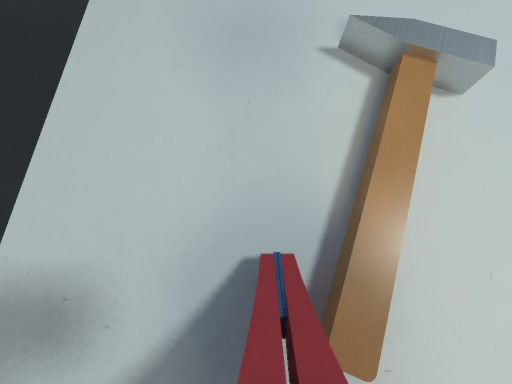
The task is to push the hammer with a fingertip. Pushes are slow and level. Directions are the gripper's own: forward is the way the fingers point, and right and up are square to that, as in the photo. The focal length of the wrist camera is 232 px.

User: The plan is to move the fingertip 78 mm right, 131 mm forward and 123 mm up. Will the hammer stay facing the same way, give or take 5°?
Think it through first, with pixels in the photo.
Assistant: The push goes from (276, 262) to (375, 15).
In the photo, it goes mostly up.
The center of mass is at (418, 66). Projected to the push's height, it's at (413, 72).
The push's line passes left of the center of mass.
Pushing up, left of the center of mass, turns it clockwise.
Answer: No.
